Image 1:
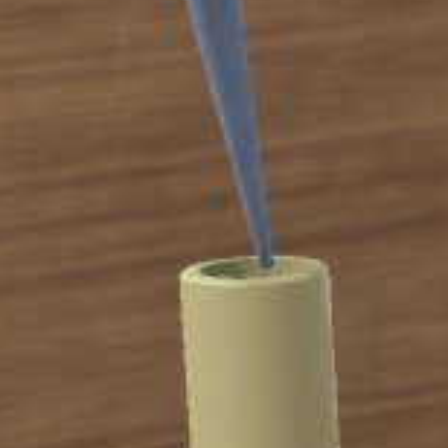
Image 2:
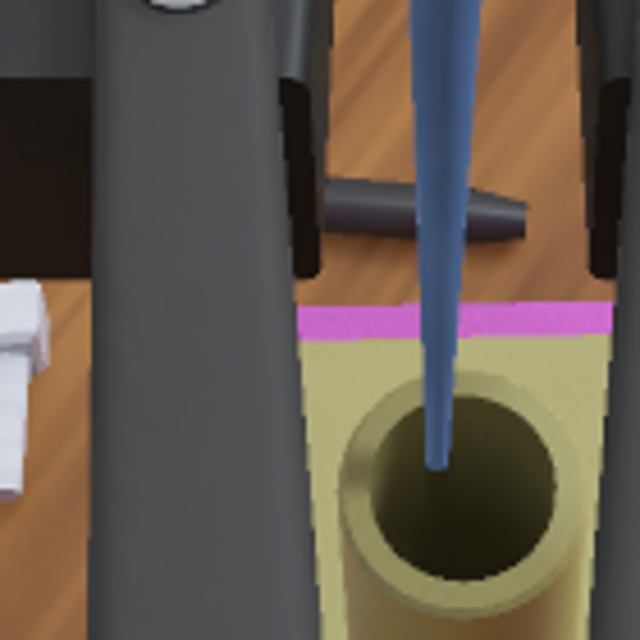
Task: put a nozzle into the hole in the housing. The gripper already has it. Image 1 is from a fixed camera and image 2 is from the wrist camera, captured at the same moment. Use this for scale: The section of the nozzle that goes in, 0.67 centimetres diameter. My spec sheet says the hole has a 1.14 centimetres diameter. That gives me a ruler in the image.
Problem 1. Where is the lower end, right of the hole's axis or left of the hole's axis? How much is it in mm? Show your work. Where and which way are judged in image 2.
Lower end at (437, 463), hole at (462, 485)
Gap along the axis ≈ 0.5 mm
Pushed straight in, it lands at (437, 467)
Its miss has a component of 25.5 px left
Scale that way ≈ 16.43 px/mm
Offset = 25.5 / 16.43 = 1.6 mm
So: 1.6 mm left
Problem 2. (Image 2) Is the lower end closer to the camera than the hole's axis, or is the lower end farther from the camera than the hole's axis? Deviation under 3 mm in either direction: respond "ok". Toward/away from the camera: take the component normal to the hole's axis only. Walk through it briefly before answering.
Image 2: lower end at (437, 463), hole at (462, 485)
Image 1: lower end at (266, 265), hole at (253, 268)
Let g be the gap along the axis, d the offset away from image 2's camera, and s the offset to the right in image 2
s ≈ -1.6 mm
In image 2 it looks 1.2 mm out along the axis: 0.42 g + 0.91 d + 0.01 s = 1.2
In image 1 it looks 0.3 mm out along the axis: 0.98 g - 0.18 d + 0.03 s = 0.3
Solving: g = 0.6 mm, d = 1.1 mm
So: ok
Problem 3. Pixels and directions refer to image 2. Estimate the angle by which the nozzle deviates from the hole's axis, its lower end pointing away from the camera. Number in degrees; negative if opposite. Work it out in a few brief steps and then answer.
Lower end at (437, 463)
20 mm back along its center line: (442, 152)
If it were straight, that would be at (435, 295)
The difference has a component of 173.3 px farther from the camera
At about 15.77 px/mm, that's 173.3 / 15.77 = 11.0 mm
Its tail end leans asin(11.0 / 20) = 33° that way, so its lower end points closer to the camera
So: -33
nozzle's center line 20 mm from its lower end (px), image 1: (237, 118)
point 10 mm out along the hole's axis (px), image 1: (247, 173)
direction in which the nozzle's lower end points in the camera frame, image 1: [0.28, 0.75, 0.60]
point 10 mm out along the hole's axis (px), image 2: (463, 406)
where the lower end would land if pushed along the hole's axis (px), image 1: (267, 269)
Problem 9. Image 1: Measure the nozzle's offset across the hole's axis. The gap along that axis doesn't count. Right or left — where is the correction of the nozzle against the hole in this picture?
Left
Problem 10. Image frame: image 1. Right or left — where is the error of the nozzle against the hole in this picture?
Right
